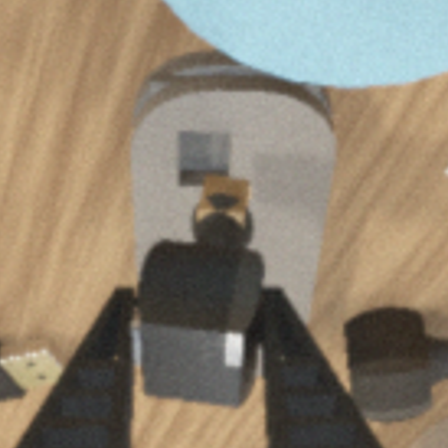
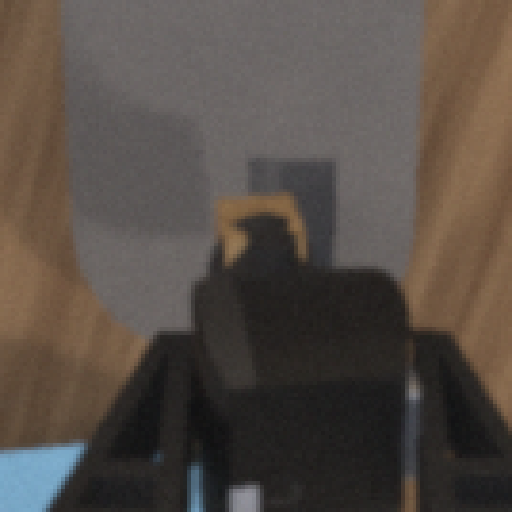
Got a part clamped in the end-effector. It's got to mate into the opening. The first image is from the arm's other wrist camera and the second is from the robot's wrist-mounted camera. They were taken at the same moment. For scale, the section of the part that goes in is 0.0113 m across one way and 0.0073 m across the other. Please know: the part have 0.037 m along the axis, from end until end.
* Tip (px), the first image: (227, 202)
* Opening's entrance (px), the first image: (204, 160)
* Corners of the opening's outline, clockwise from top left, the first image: (178, 131), (232, 132), (229, 187), (178, 186)
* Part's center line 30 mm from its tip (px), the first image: (199, 334)
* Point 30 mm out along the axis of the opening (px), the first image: (206, 300)
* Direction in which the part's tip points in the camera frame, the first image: [0.13, -0.74, 0.65]
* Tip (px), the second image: (253, 247)
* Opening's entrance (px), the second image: (291, 220)
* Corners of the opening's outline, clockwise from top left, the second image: (247, 158), (336, 159), (334, 280), (247, 279)
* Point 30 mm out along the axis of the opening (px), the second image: (290, 345)
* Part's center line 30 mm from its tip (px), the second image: (303, 419)
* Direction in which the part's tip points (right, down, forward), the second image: [-0.20, -0.57, 0.79]
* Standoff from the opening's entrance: 9 mm
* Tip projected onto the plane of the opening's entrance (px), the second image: (255, 213)
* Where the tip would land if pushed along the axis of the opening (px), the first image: (226, 163)

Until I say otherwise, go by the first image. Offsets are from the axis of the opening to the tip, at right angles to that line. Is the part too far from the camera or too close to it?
Too far from the camera, by 1 mm.

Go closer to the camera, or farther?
Closer.

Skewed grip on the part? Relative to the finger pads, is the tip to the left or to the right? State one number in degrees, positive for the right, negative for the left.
9

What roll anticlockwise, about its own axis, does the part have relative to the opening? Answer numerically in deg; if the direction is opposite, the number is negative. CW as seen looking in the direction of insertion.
1

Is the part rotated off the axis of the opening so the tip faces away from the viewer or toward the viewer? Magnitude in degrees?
Away, 7 deg

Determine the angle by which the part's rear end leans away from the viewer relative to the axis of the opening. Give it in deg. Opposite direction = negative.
-7

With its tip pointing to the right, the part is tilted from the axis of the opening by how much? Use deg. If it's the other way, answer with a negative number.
9

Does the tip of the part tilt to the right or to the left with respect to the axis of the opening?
Right

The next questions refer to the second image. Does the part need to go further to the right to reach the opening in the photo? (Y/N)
Y

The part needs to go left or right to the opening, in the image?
Right
